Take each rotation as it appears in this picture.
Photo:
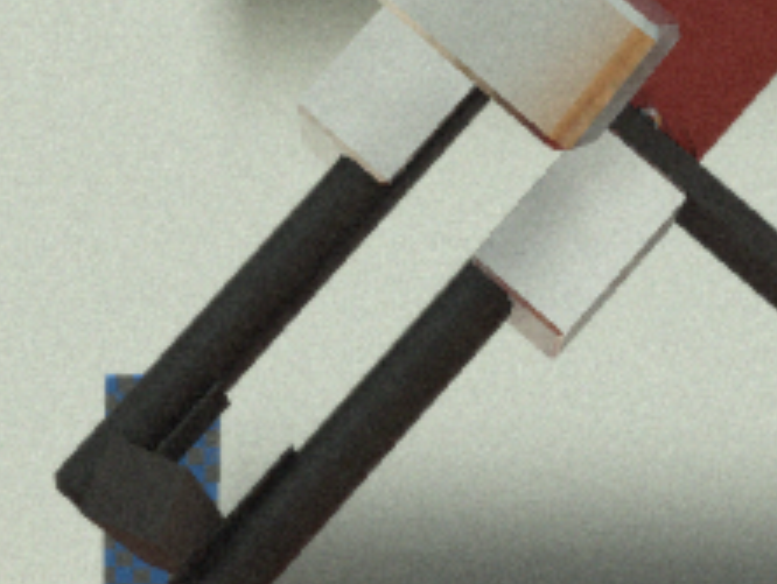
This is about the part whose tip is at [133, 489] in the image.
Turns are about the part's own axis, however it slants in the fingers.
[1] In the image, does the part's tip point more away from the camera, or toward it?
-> toward

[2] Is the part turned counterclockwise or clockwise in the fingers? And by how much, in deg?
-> counterclockwise, 18.4°
